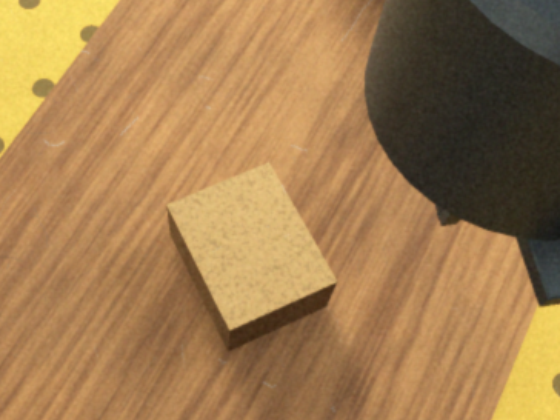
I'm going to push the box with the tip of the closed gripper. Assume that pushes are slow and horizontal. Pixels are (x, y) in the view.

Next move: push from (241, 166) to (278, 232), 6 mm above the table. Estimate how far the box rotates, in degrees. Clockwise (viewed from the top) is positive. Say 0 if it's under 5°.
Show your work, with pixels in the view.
In the view, it goes mostly down.
The center of mass is at (248, 256). Projected to the push's height, it's at (247, 265).
The push's line passes right of the center of mass.
Pushing down, right of the center of mass, turns it clockwise.
Answer: 26
